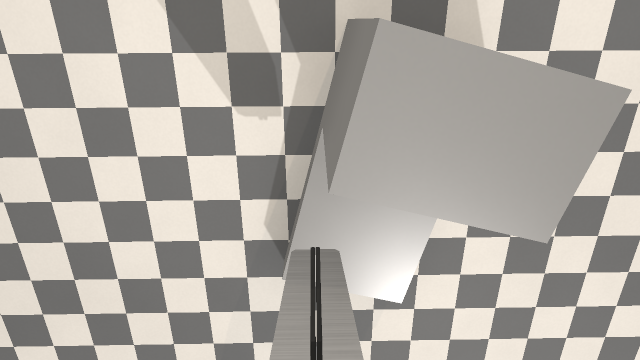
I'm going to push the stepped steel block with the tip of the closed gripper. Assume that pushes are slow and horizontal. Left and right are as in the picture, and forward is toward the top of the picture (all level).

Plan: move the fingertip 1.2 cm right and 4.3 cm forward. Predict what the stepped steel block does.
It slides, and turns clockwise by about 20° (seen from above).

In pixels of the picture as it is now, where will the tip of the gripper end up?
[370, 91]

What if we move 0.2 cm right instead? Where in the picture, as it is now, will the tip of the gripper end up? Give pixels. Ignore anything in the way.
[324, 259]

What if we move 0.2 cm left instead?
[309, 259]

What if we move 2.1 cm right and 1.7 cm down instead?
[384, 226]

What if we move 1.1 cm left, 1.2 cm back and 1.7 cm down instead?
[278, 261]

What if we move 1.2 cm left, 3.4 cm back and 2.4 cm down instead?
[282, 303]

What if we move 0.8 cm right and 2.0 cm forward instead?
[349, 189]

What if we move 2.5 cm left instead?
[218, 260]

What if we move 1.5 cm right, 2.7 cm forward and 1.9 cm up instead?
[394, 195]
